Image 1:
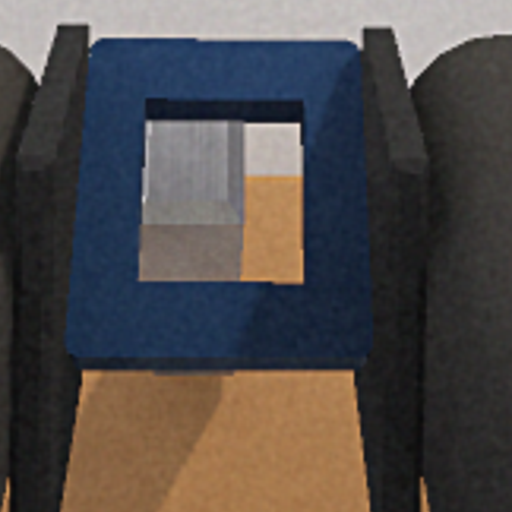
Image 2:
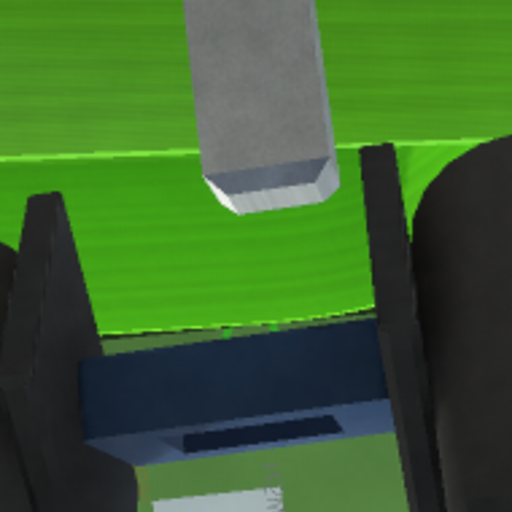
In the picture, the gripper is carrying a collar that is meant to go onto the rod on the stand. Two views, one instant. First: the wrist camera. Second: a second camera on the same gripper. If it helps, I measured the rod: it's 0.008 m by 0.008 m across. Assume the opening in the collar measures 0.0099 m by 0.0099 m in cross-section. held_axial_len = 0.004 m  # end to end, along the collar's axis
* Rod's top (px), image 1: [188, 156]
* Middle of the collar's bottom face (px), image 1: [222, 207]
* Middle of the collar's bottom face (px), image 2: [245, 358]
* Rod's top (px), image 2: [275, 198]
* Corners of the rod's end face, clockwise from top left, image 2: [226, 195], [315, 182], [323, 202], [238, 214]
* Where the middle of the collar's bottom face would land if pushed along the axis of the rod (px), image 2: [225, 183]
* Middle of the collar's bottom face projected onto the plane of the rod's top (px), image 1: [221, 250]

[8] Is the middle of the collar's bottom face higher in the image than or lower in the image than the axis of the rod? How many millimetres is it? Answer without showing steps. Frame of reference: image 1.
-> 5.9 mm lower

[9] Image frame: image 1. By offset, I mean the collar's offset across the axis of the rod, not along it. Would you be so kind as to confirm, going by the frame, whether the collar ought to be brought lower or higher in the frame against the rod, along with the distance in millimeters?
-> Higher, 5.9 mm

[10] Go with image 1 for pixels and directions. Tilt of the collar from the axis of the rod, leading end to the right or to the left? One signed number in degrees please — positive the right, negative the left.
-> 0

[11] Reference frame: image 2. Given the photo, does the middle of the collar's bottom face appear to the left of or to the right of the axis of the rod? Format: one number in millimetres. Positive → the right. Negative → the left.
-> -3.0

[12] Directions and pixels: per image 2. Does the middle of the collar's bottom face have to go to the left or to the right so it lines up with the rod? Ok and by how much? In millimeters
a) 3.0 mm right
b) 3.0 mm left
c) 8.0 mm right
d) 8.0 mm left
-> a
